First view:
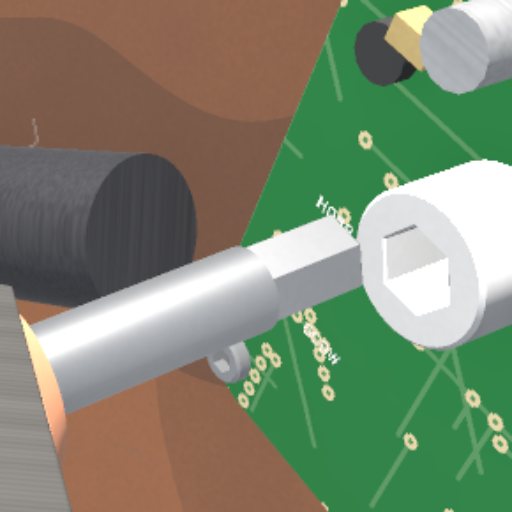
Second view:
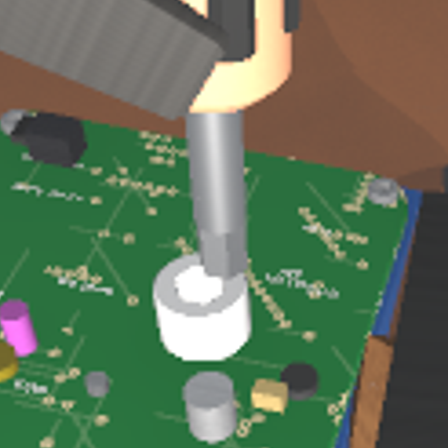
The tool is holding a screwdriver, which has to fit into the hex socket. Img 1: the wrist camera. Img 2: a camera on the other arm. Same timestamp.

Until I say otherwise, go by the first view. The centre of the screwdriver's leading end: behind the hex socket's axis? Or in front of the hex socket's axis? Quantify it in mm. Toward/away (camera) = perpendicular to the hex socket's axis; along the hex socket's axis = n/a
2.2 mm behind
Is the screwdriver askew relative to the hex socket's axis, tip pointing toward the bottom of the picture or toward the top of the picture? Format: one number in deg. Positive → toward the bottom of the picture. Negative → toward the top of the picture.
-1
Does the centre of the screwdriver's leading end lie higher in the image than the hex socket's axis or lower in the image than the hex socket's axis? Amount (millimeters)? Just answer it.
3.8 mm higher
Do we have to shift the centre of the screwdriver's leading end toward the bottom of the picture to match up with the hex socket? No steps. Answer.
yes
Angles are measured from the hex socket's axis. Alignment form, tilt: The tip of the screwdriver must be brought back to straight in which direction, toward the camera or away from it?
The tip must be brought back 3° away from the camera.
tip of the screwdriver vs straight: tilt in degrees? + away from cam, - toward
-3°
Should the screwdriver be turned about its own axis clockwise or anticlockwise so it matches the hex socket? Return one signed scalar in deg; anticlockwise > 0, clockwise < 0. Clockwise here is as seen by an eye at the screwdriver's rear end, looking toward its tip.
0
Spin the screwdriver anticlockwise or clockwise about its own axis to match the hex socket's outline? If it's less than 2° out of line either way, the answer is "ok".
ok
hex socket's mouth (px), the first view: x=415, y=270
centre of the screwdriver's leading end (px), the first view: x=338, y=253
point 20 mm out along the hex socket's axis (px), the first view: x=241, y=336
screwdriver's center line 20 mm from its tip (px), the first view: x=155, y=326
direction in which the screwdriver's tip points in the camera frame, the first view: [0.88, -0.30, 0.37]
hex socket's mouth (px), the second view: x=200, y=284
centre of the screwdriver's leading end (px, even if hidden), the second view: x=223, y=266
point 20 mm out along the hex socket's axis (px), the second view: x=188, y=191
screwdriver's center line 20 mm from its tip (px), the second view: x=216, y=164
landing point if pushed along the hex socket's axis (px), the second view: x=226, y=289
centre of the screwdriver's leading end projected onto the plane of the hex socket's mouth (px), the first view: x=383, y=237
